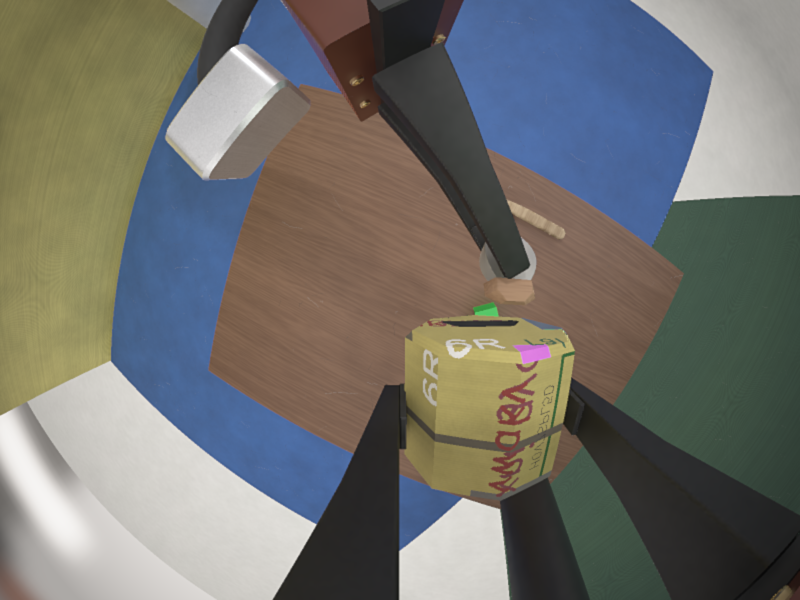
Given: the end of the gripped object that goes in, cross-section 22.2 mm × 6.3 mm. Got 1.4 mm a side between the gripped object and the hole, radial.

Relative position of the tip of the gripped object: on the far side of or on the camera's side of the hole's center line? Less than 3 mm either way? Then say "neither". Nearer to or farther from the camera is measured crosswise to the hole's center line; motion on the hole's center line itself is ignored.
Far side

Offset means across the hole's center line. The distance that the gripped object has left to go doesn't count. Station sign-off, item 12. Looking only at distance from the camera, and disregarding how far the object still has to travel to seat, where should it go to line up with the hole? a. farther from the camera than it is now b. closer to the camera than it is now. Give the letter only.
b

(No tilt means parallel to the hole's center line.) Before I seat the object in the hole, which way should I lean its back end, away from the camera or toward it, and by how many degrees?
Toward the camera, by 34 degrees.

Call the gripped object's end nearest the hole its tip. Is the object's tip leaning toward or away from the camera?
It's leaning toward the camera.

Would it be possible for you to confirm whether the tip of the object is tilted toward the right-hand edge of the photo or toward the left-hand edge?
It is tilted toward the right-hand edge.

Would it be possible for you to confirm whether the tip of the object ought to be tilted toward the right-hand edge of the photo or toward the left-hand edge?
It ought to be tilted toward the left-hand edge.

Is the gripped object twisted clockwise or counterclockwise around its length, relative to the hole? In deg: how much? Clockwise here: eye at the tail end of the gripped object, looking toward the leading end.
Counterclockwise, 3 degrees

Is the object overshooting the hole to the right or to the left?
right

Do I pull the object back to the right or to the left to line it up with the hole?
left
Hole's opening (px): [483, 323]
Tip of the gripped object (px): [514, 303]
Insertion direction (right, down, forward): [0.00, 0.99, 0.13]
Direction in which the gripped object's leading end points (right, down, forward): [-0.03, 0.89, -0.45]
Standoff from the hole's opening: 2.5 mm
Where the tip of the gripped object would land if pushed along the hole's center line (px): [514, 309]
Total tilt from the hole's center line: 35 degrees
